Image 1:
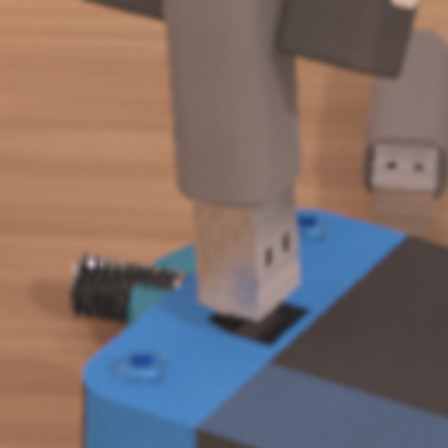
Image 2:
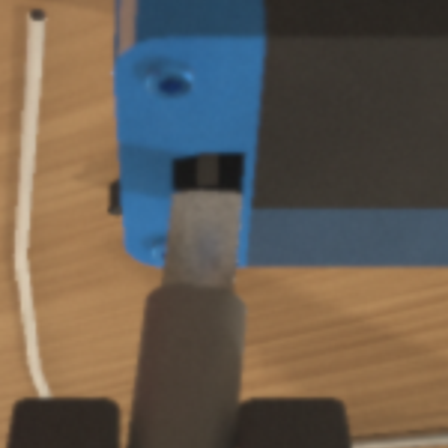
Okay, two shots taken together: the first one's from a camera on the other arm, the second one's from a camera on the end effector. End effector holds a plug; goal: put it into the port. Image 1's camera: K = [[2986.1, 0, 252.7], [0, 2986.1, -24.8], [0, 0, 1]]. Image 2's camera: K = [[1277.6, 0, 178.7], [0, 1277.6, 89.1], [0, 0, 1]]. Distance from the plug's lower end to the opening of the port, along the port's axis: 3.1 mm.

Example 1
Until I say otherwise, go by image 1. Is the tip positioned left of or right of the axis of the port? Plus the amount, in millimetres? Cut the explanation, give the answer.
1.0 mm left
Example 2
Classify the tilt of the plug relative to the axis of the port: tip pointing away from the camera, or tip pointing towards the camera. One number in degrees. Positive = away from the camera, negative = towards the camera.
-3
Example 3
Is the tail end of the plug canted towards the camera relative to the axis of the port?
no
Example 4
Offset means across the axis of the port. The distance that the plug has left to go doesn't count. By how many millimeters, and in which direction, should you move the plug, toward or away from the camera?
1.6 mm away from the camera
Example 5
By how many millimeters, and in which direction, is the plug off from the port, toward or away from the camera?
1.6 mm toward the camera
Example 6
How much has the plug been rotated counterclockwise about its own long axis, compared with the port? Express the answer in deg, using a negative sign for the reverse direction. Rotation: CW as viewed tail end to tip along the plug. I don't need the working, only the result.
0
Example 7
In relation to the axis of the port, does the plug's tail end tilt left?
yes
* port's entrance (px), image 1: (256, 317)
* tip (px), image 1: (246, 297)
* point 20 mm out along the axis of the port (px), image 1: (263, 130)
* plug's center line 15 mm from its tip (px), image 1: (237, 153)
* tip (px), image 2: (206, 209)
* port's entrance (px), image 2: (207, 174)
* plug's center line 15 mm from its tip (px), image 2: (193, 337)
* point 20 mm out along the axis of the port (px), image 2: (210, 347)
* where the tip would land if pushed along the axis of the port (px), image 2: (206, 184)
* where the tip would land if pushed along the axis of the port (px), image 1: (245, 325)
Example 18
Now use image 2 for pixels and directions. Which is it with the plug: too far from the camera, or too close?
Too far from the camera, 1.9 mm.
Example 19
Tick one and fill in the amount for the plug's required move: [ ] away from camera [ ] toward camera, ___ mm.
Toward camera, 1.9 mm
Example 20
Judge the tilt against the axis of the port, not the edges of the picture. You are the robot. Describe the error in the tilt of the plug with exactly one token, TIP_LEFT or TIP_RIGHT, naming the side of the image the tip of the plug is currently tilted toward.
TIP_RIGHT
